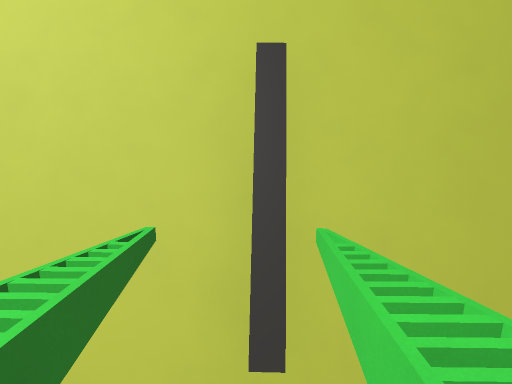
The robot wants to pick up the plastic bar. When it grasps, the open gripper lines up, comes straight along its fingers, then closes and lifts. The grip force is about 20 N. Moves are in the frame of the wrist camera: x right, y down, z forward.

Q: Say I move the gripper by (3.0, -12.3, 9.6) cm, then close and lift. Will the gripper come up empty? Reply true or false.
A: false

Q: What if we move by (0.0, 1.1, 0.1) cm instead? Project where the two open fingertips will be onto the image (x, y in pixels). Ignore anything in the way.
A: (156, 257) and (315, 258)

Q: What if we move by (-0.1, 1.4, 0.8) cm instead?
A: (159, 260) and (311, 261)

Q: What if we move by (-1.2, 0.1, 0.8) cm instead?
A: (135, 233) and (286, 234)
